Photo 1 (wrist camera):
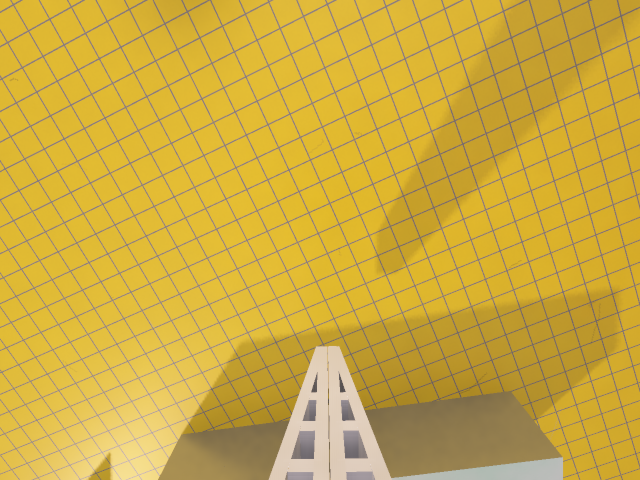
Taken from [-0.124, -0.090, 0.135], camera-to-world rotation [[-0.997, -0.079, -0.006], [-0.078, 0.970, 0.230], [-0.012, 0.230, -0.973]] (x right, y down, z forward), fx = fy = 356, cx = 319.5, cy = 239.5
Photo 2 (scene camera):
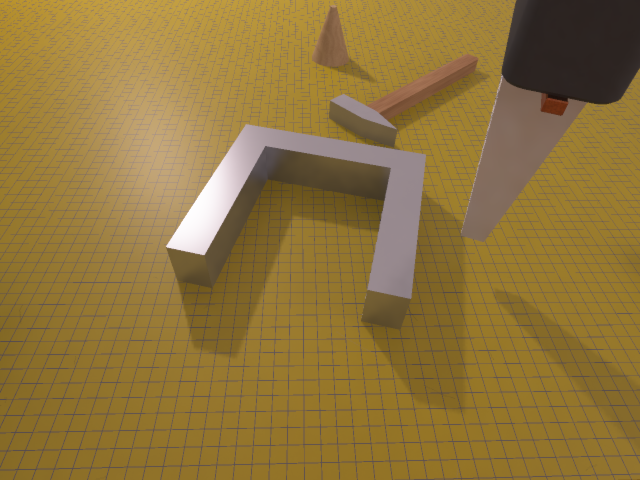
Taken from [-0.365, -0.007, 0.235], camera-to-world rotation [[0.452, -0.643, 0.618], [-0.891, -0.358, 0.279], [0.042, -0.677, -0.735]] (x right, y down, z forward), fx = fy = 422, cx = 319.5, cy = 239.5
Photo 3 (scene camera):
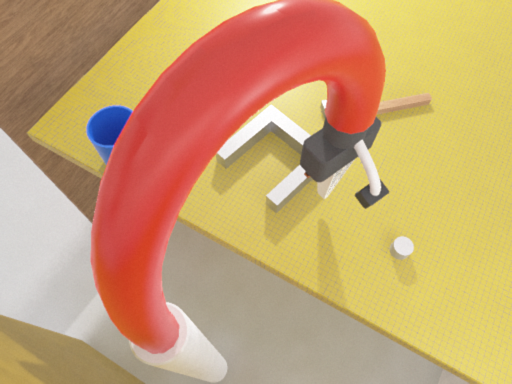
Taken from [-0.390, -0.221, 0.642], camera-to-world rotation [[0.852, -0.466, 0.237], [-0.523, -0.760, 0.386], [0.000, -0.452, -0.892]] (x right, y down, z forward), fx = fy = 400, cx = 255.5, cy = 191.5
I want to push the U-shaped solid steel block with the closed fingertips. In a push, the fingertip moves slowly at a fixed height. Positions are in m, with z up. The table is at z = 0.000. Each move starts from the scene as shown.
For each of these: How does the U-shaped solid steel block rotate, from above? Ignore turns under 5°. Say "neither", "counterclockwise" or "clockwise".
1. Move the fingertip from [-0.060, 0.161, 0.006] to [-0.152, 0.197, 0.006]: counterclockwise
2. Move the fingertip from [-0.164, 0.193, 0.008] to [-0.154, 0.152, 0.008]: neither
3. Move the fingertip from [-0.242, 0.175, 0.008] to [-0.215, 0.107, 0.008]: counterclockwise
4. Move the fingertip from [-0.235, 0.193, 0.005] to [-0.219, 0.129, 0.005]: counterclockwise
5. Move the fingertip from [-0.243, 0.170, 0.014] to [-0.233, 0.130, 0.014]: counterclockwise
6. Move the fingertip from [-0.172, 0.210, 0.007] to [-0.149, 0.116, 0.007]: neither
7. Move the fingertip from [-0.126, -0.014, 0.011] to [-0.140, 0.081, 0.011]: neither
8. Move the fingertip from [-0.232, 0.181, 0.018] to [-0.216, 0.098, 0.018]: counterclockwise
